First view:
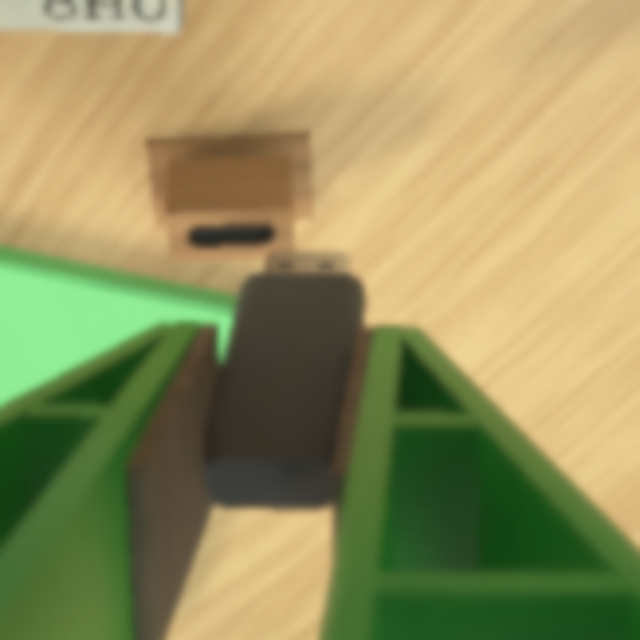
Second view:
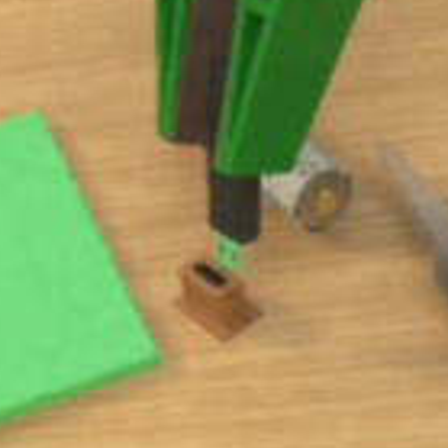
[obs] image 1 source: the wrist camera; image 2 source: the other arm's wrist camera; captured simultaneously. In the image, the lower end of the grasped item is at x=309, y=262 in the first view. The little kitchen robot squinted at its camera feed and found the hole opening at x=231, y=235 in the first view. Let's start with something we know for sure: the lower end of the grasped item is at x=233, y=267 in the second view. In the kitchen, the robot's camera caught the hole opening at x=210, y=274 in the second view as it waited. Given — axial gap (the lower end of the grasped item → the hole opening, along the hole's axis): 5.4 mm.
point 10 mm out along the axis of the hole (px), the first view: x=230, y=307
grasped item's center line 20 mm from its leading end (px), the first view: x=291, y=368
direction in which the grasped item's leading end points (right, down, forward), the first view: [0.03, -0.36, 0.93]
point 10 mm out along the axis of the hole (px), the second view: x=201, y=232
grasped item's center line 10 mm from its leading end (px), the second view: x=233, y=216
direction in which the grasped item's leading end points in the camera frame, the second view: [-0.04, 0.78, 0.62]
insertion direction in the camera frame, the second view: [0.11, 0.60, 0.79]
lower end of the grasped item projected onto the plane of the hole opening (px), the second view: x=237, y=289
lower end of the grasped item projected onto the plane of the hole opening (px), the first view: x=307, y=224
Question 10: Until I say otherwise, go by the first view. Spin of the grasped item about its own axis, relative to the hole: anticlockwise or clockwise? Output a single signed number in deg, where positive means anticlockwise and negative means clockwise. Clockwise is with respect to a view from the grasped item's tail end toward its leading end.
0
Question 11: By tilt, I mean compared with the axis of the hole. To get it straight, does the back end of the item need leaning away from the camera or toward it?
Away from the camera
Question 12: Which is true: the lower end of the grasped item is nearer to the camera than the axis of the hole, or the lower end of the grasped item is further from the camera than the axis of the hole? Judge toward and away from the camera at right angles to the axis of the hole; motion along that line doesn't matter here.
nearer
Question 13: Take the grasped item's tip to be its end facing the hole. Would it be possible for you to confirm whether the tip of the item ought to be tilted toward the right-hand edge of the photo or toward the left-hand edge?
It ought to be tilted toward the left-hand edge.
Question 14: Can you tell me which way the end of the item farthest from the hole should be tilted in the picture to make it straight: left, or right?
Right
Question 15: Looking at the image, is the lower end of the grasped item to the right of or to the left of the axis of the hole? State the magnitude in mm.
7.3 mm right
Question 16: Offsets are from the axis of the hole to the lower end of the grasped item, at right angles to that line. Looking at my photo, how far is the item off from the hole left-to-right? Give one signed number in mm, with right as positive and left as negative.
+7.3 mm
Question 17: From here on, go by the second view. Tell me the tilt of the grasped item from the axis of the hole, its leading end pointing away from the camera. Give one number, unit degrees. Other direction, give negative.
-13
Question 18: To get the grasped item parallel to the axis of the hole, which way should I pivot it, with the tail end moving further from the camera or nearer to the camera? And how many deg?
13° nearer
